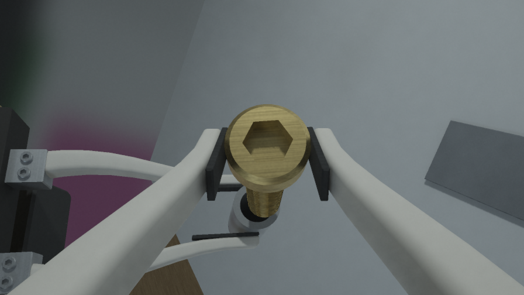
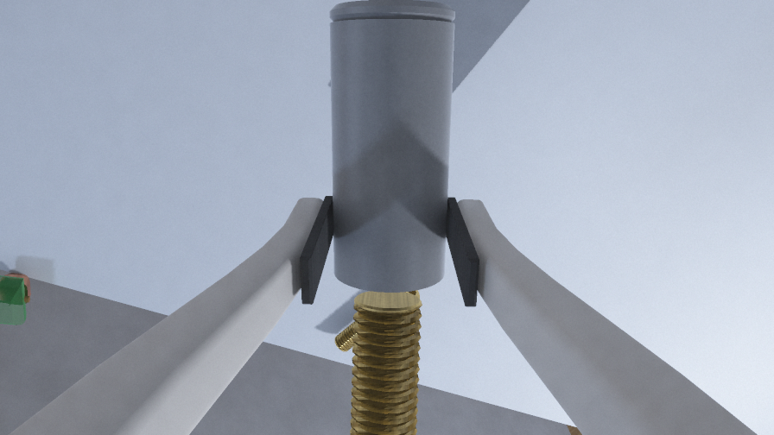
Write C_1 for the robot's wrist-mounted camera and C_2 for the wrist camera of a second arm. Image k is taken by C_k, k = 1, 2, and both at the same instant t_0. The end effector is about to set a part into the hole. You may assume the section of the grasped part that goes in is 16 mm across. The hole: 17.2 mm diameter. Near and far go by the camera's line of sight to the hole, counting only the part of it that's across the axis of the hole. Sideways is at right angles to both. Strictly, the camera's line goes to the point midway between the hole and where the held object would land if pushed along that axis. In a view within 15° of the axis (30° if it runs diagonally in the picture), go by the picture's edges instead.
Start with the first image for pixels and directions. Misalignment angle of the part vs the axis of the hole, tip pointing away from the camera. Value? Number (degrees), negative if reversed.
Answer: 5
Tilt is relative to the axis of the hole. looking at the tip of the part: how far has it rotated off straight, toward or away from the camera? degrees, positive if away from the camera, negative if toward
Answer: +5°
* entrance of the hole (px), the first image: (256, 205)
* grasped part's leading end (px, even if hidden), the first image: (264, 201)
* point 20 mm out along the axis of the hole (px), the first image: (262, 195)
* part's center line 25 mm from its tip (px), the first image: (264, 189)
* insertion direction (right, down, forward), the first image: [-0.12, 0.37, 0.92]
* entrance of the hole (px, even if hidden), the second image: (389, 270)
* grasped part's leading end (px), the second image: (387, 298)
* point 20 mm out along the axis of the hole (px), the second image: (388, 352)
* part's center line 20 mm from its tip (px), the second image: (385, 381)
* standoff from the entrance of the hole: 7.8 mm
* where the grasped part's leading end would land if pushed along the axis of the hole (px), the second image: (388, 266)
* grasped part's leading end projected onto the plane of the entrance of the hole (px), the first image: (261, 205)
